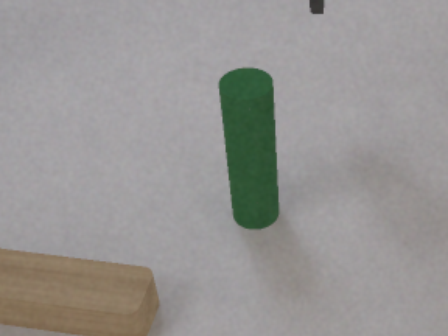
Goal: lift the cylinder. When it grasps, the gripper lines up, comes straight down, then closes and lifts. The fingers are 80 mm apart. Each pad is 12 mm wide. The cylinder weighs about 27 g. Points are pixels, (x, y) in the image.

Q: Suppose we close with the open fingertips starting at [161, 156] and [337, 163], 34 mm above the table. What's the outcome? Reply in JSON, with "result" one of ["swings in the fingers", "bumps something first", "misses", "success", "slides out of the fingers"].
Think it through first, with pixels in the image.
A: Way in: clear.
The fingers overlap it by 43 mm from their tips.
Width at the pads: 22 mm
Once gripped, the pads press on it head-on.
Weight: about 27 g
Center of mass: [251, 153], 0 mm horizontally from the middle of where it's gripped
The pads can hold that.
Answer: {"result": "success"}
